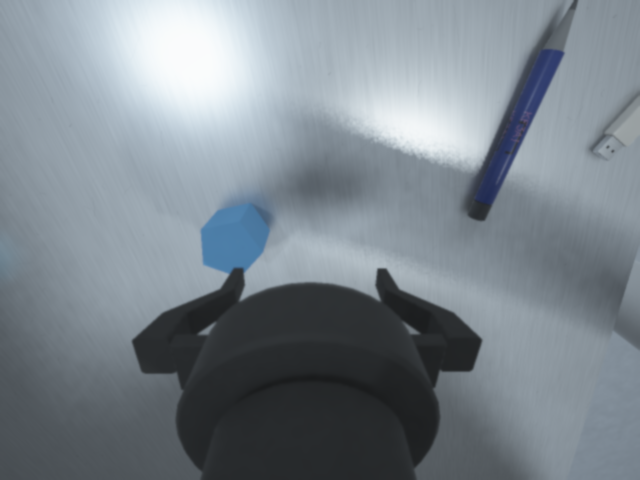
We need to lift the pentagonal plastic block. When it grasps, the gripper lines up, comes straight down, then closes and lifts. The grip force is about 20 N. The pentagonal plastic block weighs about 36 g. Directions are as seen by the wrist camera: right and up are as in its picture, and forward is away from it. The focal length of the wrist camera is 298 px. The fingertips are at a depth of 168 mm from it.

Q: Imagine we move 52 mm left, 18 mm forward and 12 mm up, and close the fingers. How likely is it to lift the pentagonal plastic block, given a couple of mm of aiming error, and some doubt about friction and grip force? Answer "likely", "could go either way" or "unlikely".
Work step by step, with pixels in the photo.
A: Open fingertips: (167, 253) and (287, 254)
Their height above the table: 41 mm
Way in: clear.
Between the pads: nothing. They close 4 mm short of it.
Answer: unlikely
